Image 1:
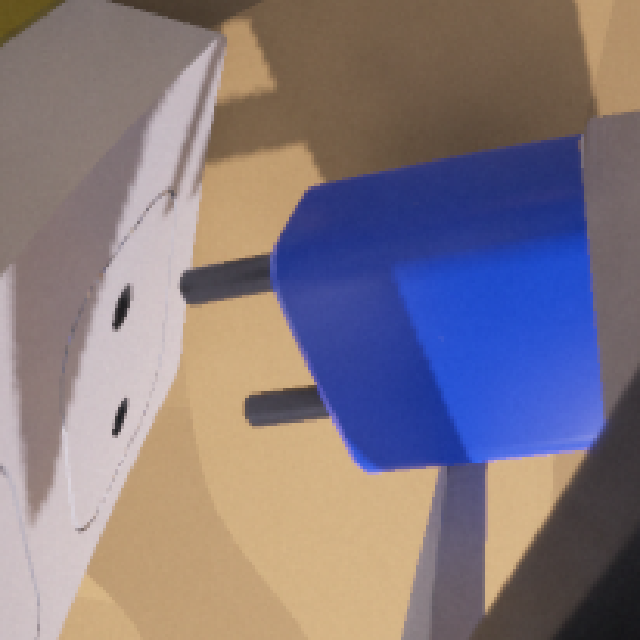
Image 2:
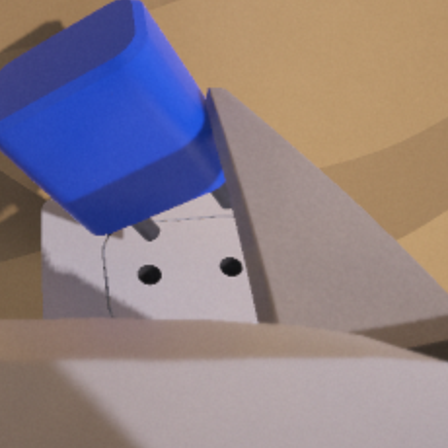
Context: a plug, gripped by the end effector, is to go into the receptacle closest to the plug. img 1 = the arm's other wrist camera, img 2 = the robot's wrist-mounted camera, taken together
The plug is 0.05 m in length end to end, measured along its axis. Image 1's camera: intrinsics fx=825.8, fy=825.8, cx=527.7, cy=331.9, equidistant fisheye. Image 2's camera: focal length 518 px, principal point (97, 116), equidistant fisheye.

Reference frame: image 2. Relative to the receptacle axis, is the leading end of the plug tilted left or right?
right
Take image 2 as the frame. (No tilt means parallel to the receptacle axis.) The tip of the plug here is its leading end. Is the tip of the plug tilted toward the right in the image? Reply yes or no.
yes
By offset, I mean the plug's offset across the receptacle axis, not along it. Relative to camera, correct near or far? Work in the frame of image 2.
Near
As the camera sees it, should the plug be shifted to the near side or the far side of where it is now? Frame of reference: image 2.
the near side
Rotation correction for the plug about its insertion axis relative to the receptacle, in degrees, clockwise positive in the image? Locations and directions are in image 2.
-4
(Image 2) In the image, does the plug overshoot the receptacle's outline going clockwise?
Yes.
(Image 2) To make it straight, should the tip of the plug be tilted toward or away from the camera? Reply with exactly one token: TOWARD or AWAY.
TOWARD
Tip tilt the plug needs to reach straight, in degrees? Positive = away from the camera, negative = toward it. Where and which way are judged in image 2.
-12°
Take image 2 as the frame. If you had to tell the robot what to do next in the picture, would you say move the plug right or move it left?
I'd say move it right.
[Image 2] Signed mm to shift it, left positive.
-2.6 mm
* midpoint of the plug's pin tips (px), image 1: (219, 352)
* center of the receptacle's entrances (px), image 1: (120, 366)
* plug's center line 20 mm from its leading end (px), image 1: (369, 329)
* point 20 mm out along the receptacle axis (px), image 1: (278, 419)
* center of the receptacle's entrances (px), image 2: (191, 270)
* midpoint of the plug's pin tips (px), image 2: (190, 218)
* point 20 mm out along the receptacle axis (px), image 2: (204, 213)
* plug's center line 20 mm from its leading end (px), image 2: (145, 166)
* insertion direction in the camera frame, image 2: [0.00, 0.78, 0.63]
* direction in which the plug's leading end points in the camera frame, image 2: [0.55, 0.64, 0.54]
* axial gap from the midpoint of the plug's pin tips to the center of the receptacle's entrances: 0.0103 m
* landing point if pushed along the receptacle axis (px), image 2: (184, 246)
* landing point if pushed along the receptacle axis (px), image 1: (143, 327)
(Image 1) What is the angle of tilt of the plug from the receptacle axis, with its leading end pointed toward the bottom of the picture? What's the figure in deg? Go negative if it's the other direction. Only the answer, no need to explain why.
22
